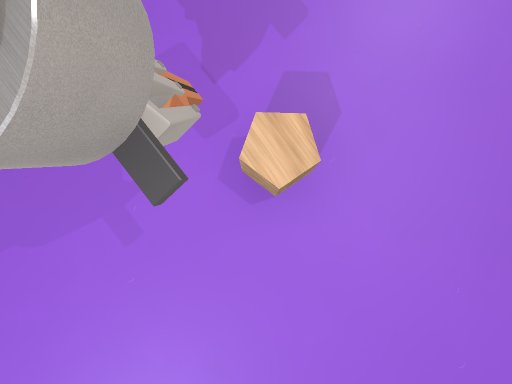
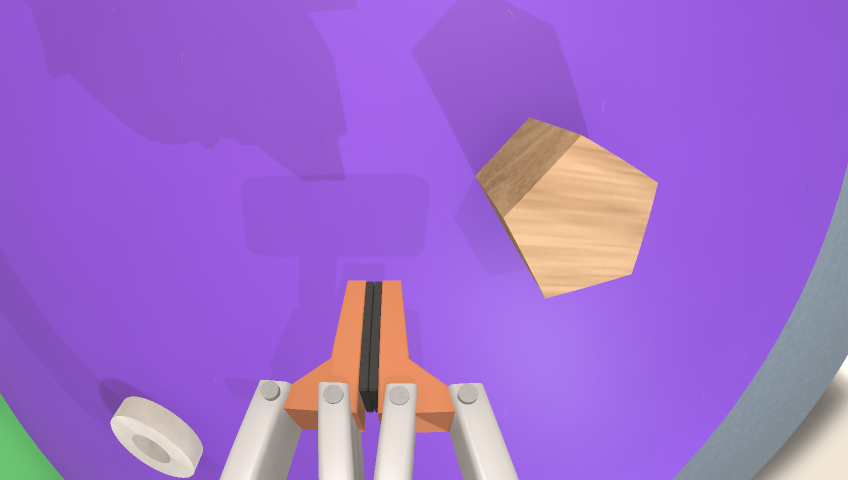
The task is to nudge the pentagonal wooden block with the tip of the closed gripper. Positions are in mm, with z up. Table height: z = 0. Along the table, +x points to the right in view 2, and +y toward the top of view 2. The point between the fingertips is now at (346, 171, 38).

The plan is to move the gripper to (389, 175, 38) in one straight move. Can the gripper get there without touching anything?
No.
